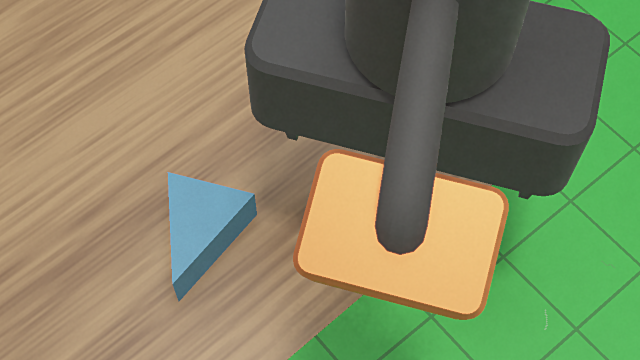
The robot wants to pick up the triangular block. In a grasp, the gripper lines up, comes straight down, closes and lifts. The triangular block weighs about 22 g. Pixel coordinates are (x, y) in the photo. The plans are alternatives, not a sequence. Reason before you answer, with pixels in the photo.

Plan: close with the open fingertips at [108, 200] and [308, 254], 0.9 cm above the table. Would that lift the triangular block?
Way in: clear.
The fingers overlap it by 1.2 cm from their tips.
Width at the pads: 3.2 cm
Once gripped, the pads press on it about 20° from head-on.
Weight: about 22 g
Center of mass: [201, 225], 0.1 cm horizontally from the middle of where it's gripped
The pads can hold that.
Answer: Yes

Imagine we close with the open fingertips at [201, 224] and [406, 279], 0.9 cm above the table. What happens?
Way in: a finger hits the triangular block at [193, 206].
Answer: A finger hits the triangular block on the way in.

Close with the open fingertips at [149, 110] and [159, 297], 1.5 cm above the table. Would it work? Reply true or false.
Way in: clear.
Between the pads: nothing. They close 0.4 cm to the side of it.
Answer: false
